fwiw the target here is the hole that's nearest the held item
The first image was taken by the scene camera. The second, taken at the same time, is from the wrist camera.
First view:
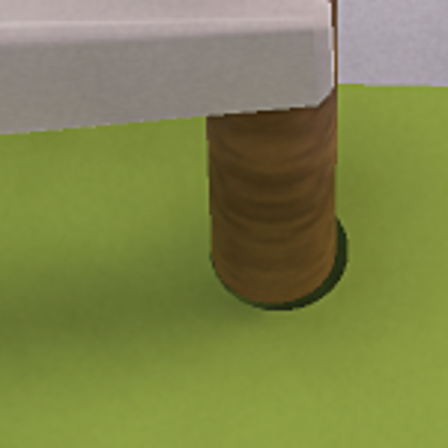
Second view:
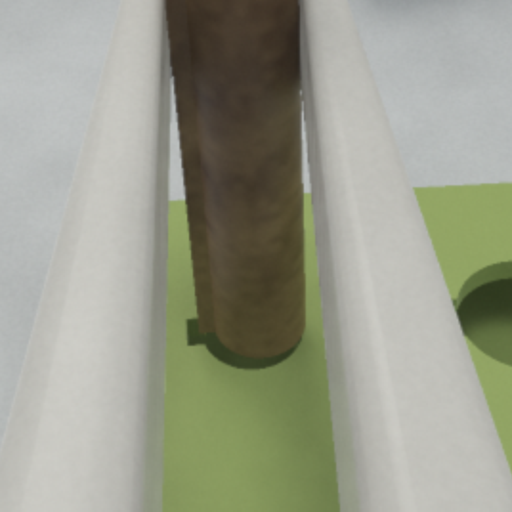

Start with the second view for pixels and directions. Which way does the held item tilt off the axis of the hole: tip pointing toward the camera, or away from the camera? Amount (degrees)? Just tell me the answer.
Away, 1°
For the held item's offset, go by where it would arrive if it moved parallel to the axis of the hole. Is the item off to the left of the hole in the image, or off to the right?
It's off to the right.
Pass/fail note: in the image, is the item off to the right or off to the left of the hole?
Off to the right
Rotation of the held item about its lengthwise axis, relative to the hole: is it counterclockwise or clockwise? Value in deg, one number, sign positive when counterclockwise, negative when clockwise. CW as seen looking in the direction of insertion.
-1
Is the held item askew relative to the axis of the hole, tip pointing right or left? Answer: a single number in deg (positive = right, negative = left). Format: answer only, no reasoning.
1
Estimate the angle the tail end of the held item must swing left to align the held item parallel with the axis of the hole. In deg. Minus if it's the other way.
-1
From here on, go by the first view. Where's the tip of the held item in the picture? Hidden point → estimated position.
(273, 248)
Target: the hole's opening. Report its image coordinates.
(279, 249)
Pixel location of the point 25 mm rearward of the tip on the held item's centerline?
(271, 126)
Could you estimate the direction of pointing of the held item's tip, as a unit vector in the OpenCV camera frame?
[0.00, 0.46, 0.89]
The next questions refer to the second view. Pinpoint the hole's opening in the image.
(252, 328)
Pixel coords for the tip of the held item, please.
(260, 320)
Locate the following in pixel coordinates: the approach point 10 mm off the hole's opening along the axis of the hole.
(250, 282)
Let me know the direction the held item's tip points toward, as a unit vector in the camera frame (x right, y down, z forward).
[0.05, 0.79, 0.62]
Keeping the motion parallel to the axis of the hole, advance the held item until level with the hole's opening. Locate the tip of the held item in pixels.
(260, 331)
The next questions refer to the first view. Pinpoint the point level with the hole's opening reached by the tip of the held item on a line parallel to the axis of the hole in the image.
(273, 259)
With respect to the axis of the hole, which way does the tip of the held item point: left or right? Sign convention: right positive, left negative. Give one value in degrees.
0
